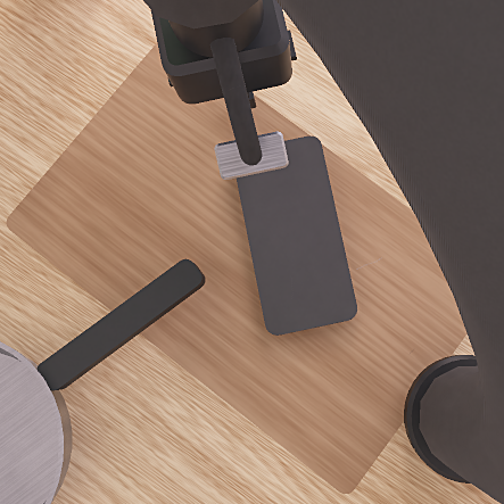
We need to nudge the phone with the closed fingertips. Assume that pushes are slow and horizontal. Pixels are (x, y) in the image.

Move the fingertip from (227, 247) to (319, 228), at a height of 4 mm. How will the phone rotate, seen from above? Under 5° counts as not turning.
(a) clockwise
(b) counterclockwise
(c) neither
c

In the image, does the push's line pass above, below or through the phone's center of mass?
Through it

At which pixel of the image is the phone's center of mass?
(294, 234)

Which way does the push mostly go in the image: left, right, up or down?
right
